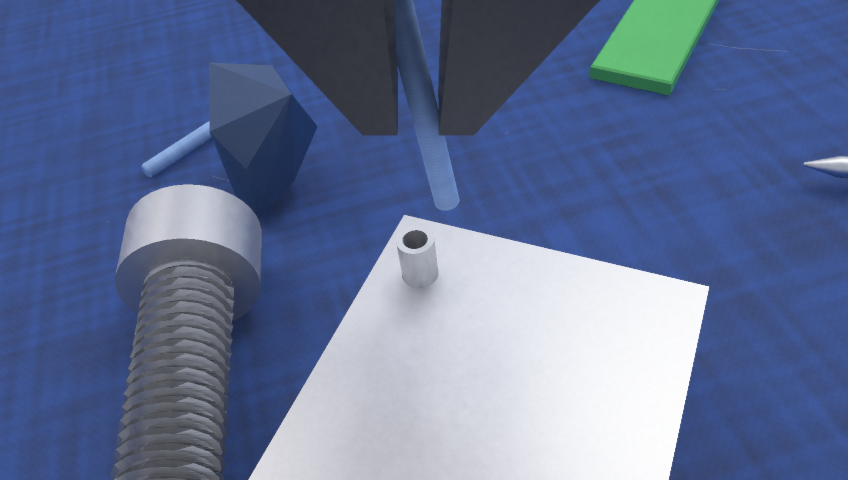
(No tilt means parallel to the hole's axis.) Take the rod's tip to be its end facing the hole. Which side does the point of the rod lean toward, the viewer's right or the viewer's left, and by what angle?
The viewer's right, 6°
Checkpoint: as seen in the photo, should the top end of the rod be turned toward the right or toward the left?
right
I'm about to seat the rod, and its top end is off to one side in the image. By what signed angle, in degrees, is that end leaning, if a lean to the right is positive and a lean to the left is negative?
-6°
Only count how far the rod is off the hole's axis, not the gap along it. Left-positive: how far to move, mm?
6.8 mm
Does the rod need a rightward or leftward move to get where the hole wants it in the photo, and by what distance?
Leftward, 6.8 mm
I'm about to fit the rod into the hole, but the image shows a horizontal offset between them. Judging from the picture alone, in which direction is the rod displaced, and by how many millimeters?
Right, 6.8 mm.
